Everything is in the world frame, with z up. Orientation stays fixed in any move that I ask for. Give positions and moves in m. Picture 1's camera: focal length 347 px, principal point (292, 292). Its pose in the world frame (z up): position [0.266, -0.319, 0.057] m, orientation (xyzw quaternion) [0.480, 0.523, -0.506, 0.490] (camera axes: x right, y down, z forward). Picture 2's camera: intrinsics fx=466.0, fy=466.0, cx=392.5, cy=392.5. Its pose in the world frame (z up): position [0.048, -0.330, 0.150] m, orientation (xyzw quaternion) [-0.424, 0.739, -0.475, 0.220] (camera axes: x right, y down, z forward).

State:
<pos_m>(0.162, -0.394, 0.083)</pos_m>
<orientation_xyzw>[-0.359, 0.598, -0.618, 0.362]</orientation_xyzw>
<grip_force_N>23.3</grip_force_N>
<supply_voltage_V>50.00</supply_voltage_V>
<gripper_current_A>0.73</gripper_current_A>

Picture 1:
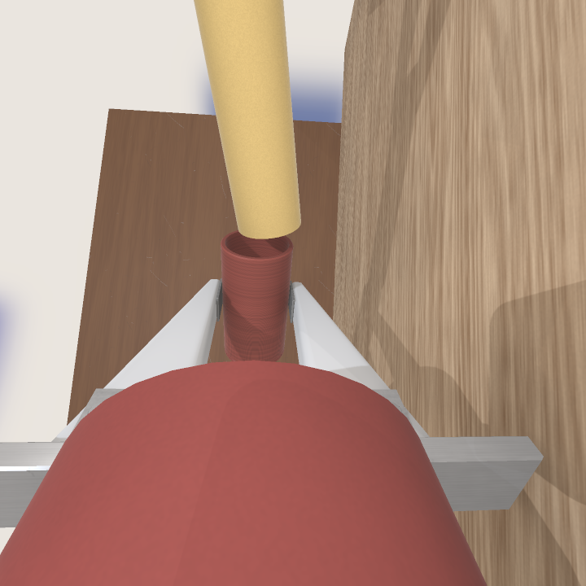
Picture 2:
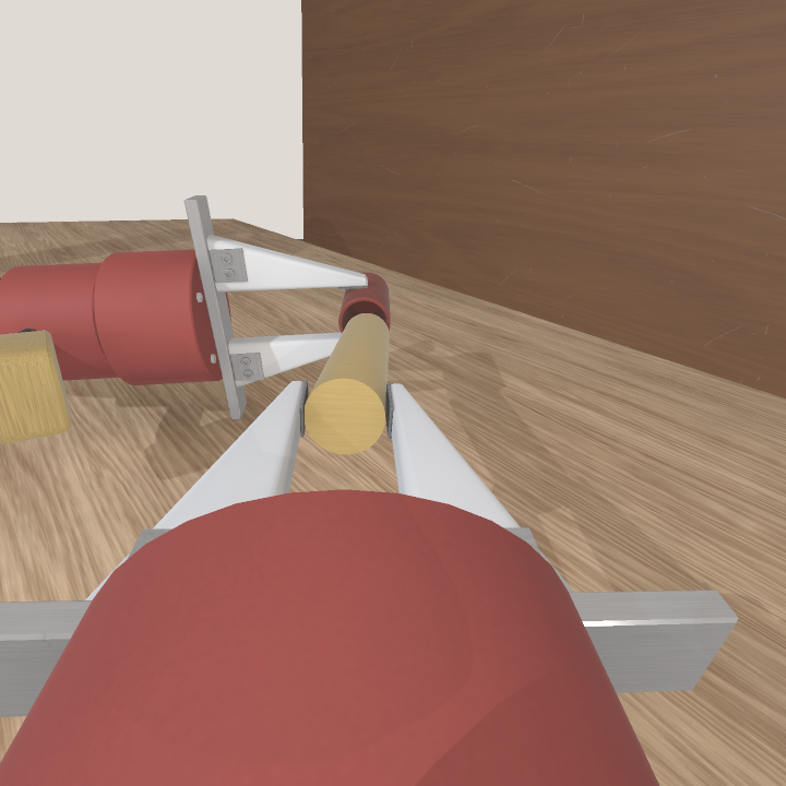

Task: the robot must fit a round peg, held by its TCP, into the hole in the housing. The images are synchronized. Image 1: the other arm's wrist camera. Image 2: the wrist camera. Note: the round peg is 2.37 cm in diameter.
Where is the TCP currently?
(0.162, -0.394, 0.083)
